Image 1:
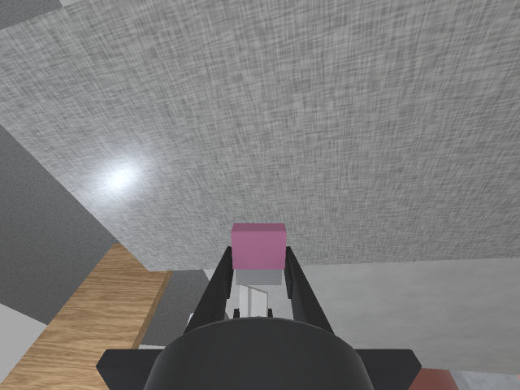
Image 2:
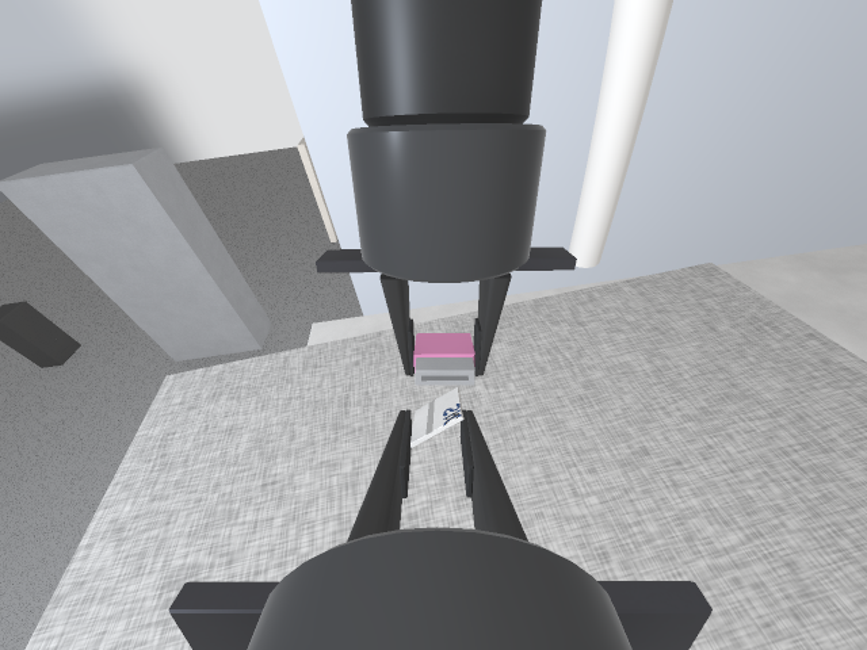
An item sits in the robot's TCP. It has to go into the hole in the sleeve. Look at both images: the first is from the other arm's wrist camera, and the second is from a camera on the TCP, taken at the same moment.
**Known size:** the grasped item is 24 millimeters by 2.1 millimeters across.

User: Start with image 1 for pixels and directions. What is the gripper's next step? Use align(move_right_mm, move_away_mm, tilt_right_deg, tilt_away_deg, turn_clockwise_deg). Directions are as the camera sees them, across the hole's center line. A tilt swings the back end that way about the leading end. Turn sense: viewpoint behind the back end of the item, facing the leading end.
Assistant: align(3.9, -5.1, 1, 15, 31)

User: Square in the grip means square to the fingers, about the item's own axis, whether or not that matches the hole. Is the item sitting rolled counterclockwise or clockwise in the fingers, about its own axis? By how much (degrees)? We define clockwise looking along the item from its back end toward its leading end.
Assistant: counterclockwise, 30°
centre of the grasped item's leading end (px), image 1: (253, 288)
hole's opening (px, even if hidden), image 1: (258, 280)
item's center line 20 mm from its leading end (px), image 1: (253, 314)
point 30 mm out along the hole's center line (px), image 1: (258, 312)
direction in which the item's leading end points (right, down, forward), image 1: [0.02, -1.00, -0.05]
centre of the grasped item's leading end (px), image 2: (437, 400)
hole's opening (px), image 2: (445, 378)
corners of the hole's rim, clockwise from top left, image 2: (421, 376), (469, 375), (468, 380), (421, 380)
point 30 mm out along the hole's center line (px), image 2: (446, 417)
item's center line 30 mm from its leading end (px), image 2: (436, 429)
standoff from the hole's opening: 11.7 mm
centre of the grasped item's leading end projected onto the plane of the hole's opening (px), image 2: (437, 386)
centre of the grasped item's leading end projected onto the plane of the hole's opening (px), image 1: (253, 275)
